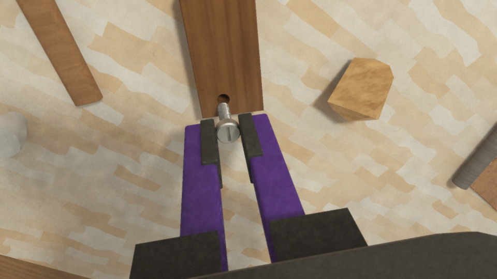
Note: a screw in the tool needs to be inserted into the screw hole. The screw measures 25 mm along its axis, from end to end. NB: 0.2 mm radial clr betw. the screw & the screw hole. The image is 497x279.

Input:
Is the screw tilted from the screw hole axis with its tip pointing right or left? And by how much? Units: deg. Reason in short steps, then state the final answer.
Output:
Tip at x=223, y=107
20 mm back along its center line: x=227, y=128
If it were straight, that would be at x=225, y=128
The difference has a component of 2.4 px right
At about 2.14 px/mm, that's 2.4 / 2.14 = 1.1 mm
Its tail end leans asin(1.1 / 20) = 3° that way, so its tip points left
So: 3° left
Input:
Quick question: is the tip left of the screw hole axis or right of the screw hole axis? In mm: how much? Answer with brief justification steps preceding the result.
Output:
Tip at x=223, y=107, screw hole at x=223, y=99
Gap along the axis ≈ 1.2 mm
Pushed straight in, it lands at x=222, y=106
Its miss has a component of 1.2 px left
Scale that way ≈ 1.95 px/mm
Offset = 1.2 / 1.95 = 0.6 mm
So: 0.6 mm left
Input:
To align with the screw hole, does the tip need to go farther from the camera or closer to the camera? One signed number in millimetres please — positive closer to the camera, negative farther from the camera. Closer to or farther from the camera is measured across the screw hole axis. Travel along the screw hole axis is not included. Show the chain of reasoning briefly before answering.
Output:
Tip at x=223, y=107, screw hole at x=223, y=99
Gap along the axis ≈ 1.2 mm
Pushed straight in, it lands at x=222, y=106
Its miss has a component of 6.7 px farther from the camera
Scale that way ≈ 1.7 px/mm
Offset = 6.7 / 1.7 = 3.9 mm
So: 3.9
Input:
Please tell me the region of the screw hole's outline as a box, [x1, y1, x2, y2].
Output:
[217, 93, 229, 104]
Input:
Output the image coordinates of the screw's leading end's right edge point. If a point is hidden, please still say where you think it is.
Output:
x=228, y=106
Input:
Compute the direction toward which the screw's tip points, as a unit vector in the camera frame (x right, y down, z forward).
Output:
[-0.16, -0.57, 0.81]
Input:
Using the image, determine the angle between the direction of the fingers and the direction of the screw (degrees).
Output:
4
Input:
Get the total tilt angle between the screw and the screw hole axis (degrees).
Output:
3
